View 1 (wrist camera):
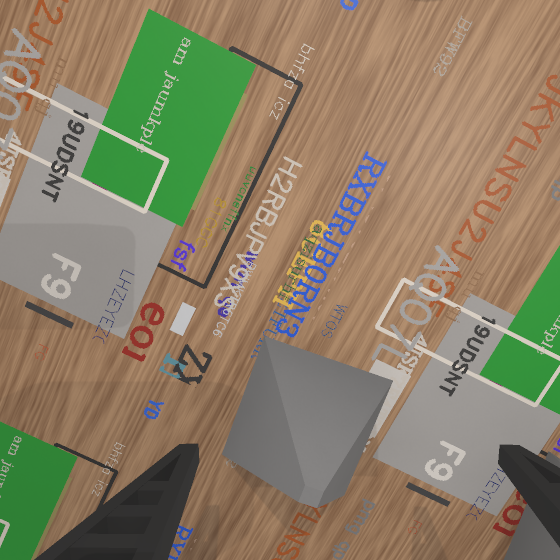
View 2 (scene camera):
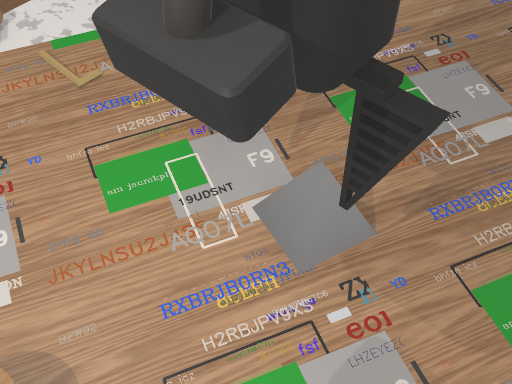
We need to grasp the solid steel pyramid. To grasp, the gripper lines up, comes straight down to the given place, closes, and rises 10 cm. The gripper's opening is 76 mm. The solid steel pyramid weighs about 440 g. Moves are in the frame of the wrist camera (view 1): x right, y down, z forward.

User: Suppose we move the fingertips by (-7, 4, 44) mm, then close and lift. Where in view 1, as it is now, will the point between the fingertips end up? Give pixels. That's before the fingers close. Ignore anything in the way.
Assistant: (308, 416)

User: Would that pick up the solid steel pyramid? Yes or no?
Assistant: No
